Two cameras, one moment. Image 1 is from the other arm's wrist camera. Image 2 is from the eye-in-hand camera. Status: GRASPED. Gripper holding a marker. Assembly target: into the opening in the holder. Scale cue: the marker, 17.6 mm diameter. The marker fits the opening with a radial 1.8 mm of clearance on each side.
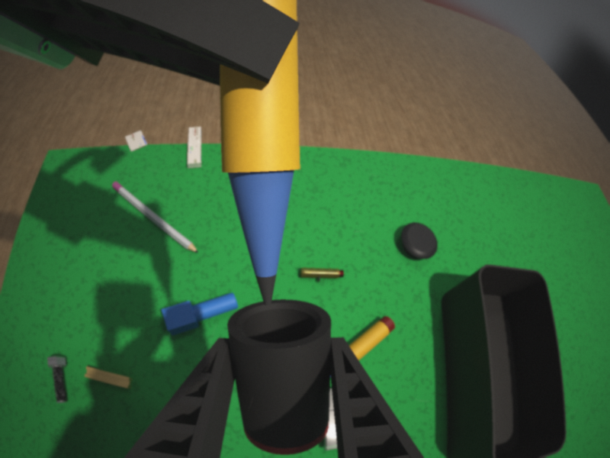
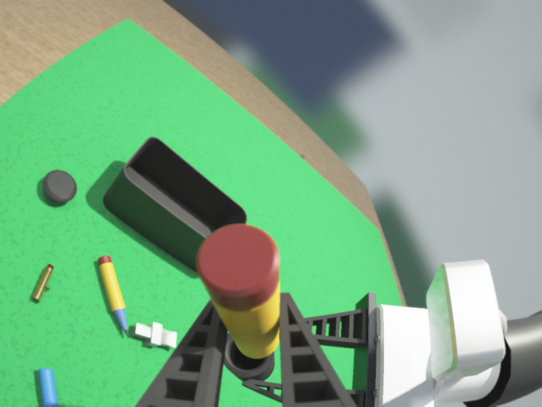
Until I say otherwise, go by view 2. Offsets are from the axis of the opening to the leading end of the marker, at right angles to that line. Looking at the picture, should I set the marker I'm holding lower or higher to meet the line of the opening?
higher
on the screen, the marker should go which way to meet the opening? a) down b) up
b
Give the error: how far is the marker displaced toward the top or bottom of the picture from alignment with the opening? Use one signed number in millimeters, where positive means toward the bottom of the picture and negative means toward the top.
+3 mm
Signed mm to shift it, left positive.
8 mm
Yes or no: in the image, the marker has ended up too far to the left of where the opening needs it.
No
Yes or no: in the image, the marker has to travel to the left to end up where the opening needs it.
Yes
